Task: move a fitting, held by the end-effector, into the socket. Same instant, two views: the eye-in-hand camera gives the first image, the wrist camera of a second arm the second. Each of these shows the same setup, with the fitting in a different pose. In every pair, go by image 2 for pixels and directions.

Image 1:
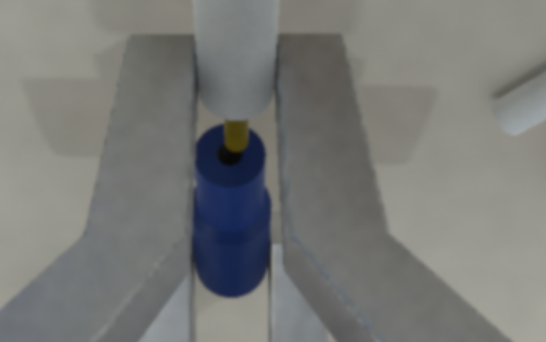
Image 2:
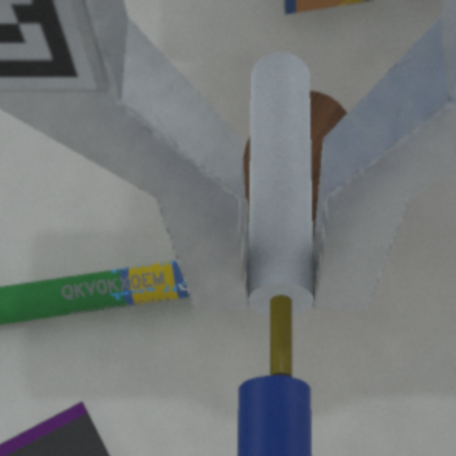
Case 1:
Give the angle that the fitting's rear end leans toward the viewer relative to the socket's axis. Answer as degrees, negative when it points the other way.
0

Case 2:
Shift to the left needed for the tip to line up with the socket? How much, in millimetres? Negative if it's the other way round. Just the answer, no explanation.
1.1
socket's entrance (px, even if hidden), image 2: (274, 390)

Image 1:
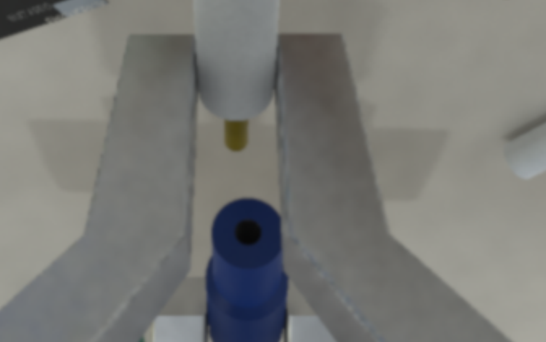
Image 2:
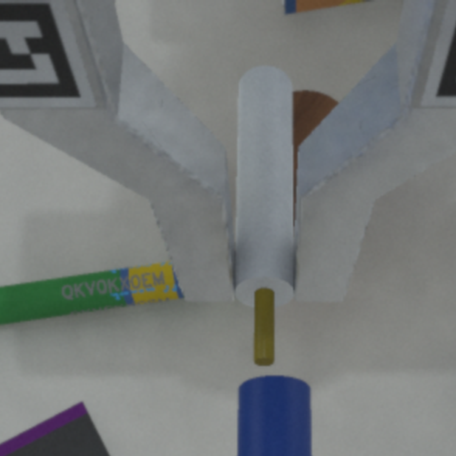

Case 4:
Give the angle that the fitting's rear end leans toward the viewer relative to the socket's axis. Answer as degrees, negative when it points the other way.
0

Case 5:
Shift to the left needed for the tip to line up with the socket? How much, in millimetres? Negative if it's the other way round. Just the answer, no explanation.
-1.9
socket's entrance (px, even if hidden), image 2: (274, 390)
